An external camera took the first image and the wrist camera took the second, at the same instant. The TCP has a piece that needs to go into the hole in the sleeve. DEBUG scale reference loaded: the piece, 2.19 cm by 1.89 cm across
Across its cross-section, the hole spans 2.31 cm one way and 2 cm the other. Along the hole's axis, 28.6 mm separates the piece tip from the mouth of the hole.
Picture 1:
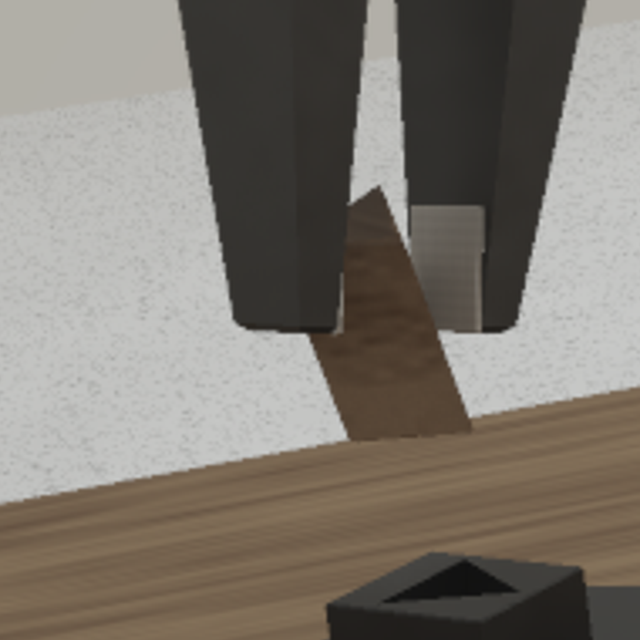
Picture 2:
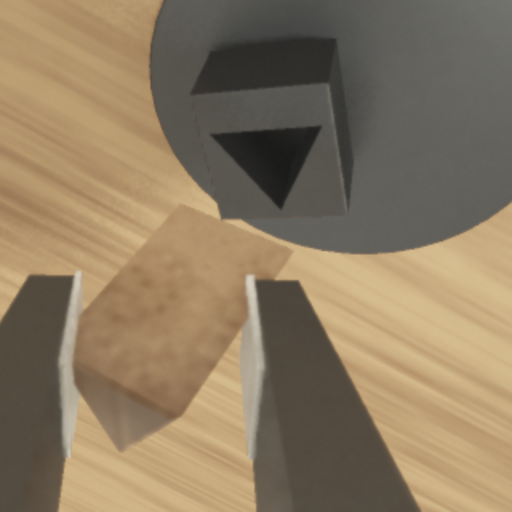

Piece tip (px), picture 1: (425, 417)
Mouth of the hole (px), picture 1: (454, 584)
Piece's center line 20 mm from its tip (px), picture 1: (385, 312)
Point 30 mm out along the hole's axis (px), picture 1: (430, 405)
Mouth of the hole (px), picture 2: (270, 157)
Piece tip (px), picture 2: (236, 249)
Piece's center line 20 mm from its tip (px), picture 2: (175, 329)
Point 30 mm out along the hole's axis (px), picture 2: (245, 253)
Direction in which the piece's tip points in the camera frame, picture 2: [0.51, -0.54, 0.68]
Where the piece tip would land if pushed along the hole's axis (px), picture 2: (261, 159)
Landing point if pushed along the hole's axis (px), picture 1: (448, 588)
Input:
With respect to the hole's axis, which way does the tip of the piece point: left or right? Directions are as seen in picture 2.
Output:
Right
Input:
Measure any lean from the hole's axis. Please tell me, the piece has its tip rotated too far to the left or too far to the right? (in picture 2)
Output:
Too far to the right.
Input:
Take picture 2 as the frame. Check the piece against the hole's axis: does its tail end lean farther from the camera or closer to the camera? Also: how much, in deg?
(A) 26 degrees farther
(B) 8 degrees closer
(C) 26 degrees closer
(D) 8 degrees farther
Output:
D
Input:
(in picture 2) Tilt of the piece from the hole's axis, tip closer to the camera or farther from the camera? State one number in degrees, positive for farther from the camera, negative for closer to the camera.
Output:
-8
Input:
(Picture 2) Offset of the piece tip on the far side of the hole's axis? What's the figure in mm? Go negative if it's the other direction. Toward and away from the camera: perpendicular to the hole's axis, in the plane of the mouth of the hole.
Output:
0.9
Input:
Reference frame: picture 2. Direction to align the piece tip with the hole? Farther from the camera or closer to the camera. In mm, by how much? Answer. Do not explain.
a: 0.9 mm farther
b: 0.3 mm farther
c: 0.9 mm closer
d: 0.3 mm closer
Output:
c
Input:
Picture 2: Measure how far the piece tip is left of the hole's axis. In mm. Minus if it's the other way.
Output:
1.6
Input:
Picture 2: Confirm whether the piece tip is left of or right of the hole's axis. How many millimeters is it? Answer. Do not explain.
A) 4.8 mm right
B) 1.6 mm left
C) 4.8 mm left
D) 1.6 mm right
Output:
B
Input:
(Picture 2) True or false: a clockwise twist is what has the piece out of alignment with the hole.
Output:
True
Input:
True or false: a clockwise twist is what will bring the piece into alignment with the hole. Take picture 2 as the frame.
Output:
False
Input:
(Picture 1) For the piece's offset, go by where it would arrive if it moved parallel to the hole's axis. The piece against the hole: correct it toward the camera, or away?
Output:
away
